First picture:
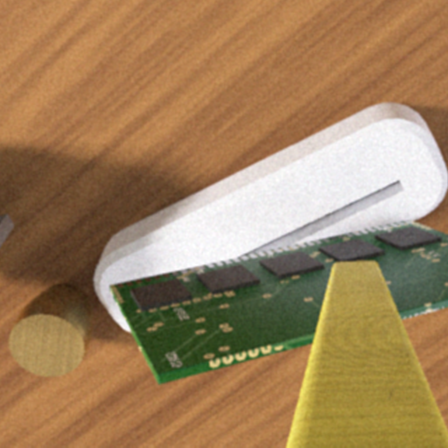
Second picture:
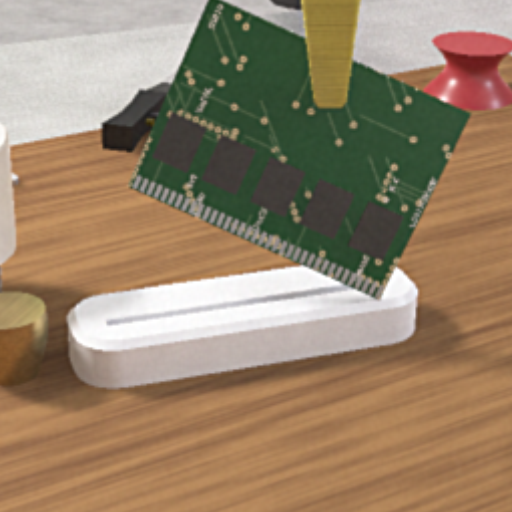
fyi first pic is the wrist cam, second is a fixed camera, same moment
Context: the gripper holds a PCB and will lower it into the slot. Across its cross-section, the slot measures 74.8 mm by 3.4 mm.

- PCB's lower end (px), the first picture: (269, 253)
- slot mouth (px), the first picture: (267, 249)
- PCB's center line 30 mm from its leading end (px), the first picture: (318, 286)
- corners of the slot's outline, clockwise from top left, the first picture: (137, 304), (399, 180), (405, 191), (144, 314)
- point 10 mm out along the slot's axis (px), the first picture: (266, 271)
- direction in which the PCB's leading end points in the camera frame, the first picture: [-0.36, -0.05, 0.93]
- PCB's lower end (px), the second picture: (253, 243)
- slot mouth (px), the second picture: (245, 302)
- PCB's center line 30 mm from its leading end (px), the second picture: (301, 139)
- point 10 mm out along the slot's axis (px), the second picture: (245, 268)
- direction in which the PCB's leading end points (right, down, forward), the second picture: [-0.41, 0.89, 0.20]
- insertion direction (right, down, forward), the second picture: [0.00, 0.90, 0.44]
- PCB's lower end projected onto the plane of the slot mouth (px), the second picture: (252, 289)
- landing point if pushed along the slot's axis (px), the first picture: (270, 223)

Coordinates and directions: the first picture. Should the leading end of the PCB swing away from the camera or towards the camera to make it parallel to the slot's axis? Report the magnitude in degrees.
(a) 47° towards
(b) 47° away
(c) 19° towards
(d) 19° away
c

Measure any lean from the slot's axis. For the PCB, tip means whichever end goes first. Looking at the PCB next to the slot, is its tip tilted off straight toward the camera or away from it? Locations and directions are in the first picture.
Its tip is tilted off away from the camera.

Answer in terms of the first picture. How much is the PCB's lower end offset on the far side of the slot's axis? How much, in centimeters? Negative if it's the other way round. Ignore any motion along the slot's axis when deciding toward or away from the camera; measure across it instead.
-0.73

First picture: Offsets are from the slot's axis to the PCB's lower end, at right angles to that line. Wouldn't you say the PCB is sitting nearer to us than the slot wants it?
Yes

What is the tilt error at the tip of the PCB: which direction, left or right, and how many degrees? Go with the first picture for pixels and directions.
Left, 20°

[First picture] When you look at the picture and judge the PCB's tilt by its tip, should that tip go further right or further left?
The tip should go further right.

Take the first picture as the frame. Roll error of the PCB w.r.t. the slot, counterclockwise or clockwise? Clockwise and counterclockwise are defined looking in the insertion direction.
clockwise

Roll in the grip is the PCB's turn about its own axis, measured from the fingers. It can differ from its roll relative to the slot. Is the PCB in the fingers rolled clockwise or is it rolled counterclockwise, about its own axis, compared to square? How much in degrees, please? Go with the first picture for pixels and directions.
clockwise, 3°

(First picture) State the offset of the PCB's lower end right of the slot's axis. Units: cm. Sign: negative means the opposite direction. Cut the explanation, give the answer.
+0.03
